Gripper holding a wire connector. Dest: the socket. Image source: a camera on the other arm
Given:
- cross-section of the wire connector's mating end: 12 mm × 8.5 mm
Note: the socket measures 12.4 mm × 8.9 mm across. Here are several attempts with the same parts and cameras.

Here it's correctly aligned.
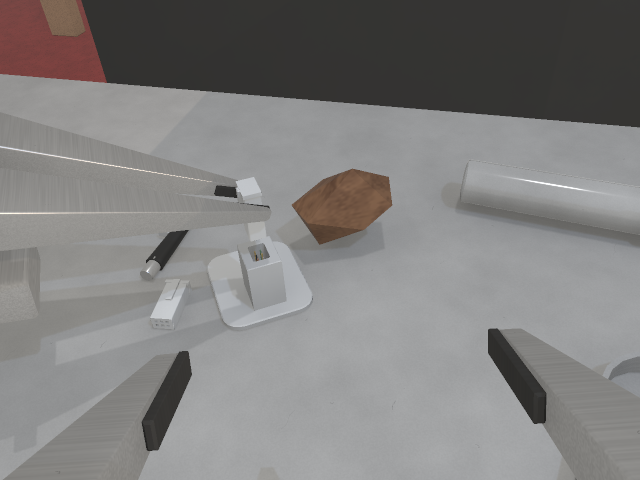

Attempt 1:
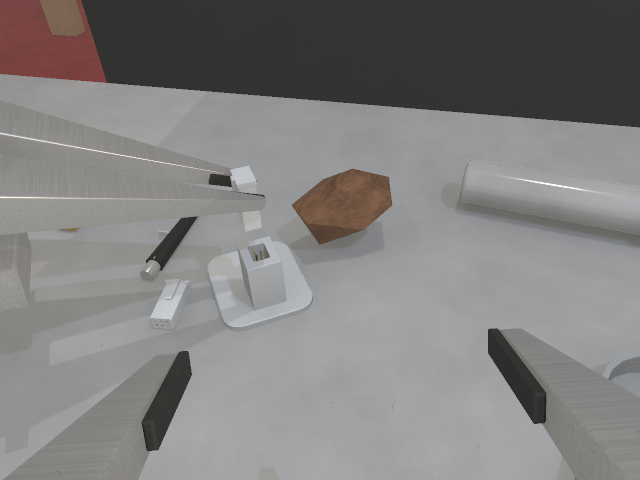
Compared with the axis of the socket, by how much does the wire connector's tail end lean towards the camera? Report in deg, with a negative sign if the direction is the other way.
0

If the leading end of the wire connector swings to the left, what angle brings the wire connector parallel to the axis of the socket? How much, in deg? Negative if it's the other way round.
0
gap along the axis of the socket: 19.8 mm

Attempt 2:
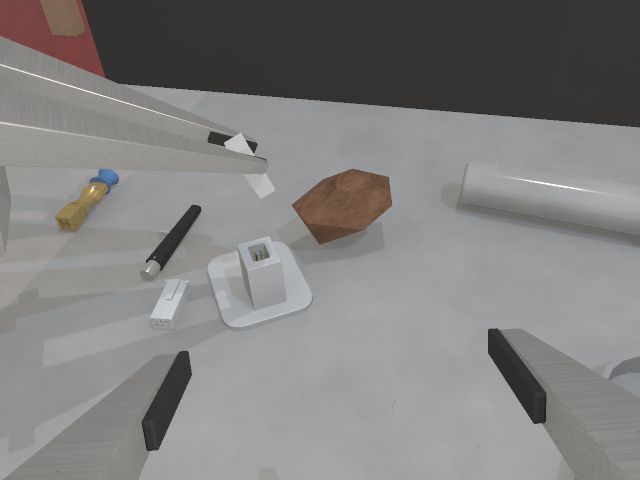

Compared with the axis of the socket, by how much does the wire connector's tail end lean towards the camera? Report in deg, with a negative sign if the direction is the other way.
4

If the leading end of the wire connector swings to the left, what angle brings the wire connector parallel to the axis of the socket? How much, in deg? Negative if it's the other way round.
21
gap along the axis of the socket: 37.6 mm

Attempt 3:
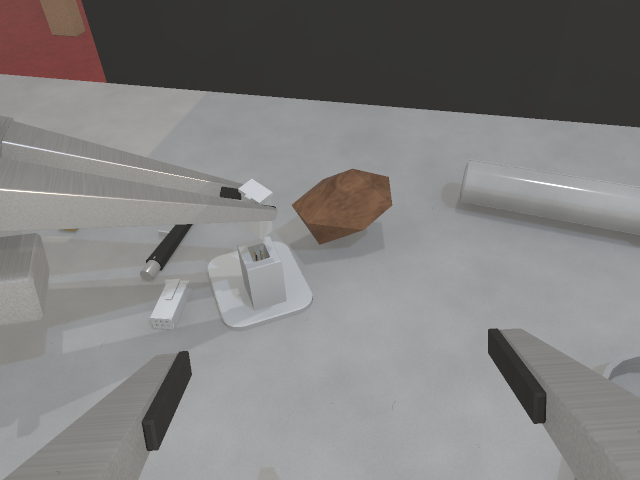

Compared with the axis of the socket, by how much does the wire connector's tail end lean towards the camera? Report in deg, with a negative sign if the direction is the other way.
11

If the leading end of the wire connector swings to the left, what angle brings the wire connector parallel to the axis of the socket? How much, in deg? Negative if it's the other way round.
-2
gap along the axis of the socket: 12.3 mm

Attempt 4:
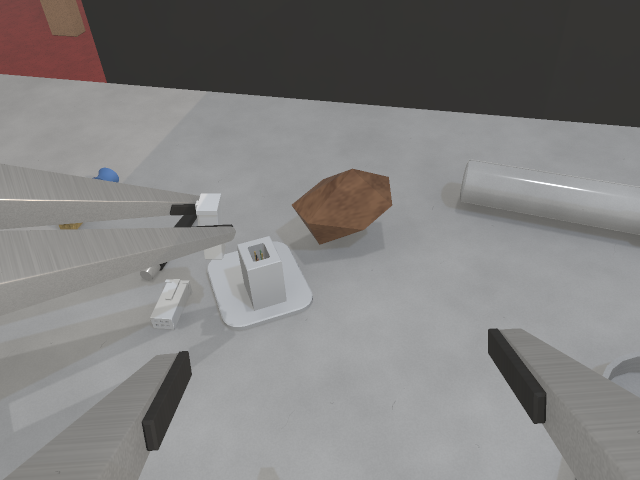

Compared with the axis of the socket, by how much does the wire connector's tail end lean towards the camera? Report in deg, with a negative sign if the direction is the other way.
-1

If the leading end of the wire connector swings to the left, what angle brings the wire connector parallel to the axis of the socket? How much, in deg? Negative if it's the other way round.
-3
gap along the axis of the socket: 17.5 mm

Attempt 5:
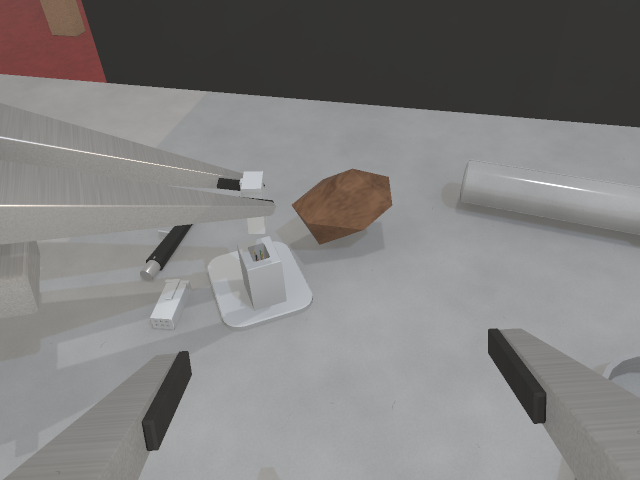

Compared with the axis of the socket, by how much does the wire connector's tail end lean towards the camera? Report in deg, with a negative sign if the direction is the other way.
2

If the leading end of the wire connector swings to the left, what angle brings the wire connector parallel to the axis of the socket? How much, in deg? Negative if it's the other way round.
-1
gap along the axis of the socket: 17.9 mm
